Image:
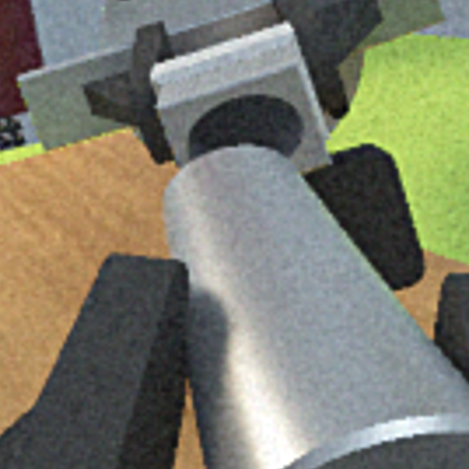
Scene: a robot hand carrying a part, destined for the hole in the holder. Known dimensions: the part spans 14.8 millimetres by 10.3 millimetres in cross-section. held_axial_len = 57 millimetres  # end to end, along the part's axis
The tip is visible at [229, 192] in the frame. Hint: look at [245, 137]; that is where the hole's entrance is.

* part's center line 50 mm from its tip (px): [343, 445]
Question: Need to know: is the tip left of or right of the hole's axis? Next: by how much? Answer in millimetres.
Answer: left, 2 mm
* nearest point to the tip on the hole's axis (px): [252, 187]
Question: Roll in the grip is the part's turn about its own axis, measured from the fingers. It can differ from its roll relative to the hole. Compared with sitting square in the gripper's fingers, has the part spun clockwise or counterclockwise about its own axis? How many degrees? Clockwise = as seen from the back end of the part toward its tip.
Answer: counterclockwise, 20.2 deg
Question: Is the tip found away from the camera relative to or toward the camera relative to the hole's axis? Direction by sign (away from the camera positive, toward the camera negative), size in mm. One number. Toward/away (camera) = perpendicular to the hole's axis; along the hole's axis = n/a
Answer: 0
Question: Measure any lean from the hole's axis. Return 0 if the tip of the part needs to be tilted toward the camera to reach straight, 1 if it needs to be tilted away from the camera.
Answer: 0
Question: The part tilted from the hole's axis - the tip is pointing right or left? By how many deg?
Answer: left, 5.5 deg
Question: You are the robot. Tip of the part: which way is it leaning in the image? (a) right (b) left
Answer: b
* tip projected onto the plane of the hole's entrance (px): [226, 142]
